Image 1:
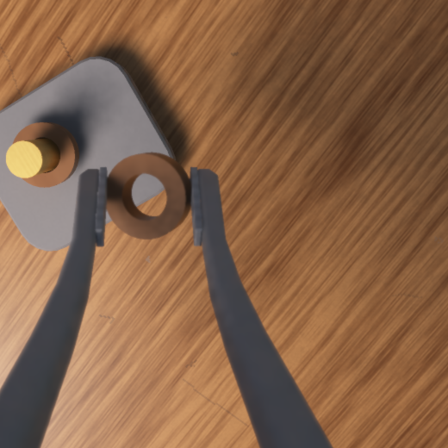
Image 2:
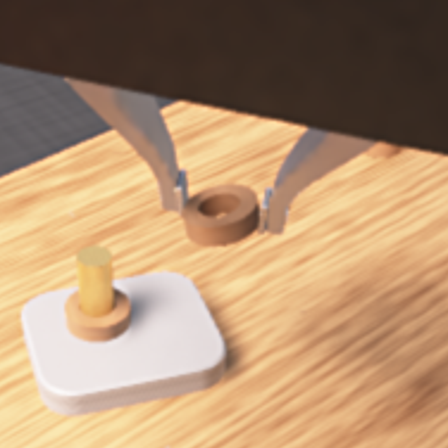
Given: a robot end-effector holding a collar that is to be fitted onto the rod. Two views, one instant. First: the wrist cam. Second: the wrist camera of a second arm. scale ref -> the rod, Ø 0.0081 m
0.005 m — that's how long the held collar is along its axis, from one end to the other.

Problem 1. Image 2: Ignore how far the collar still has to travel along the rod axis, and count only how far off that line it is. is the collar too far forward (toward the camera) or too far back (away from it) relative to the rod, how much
too far forward, 12.4 mm

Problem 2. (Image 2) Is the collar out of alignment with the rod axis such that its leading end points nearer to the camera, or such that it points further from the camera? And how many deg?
3° nearer

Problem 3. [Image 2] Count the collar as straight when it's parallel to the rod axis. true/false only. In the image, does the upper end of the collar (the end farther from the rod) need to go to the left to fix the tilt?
false

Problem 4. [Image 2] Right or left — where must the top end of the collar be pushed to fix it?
It must be pushed to the right.
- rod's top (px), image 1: [23, 159]
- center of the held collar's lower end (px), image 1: [153, 193]
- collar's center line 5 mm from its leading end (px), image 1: [144, 197]
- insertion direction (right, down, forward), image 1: [0.07, -0.19, 0.98]
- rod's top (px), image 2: [94, 256]
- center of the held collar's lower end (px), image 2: [223, 225]
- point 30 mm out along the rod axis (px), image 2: [87, 141]
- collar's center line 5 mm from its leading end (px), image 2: [219, 205]
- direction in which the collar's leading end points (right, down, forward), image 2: [0.26, 0.76, 0.60]
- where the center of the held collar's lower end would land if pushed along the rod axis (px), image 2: [220, 289]
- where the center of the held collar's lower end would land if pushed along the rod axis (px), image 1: [161, 184]

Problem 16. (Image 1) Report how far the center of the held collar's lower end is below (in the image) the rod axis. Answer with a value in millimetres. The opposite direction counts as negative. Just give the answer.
5.2
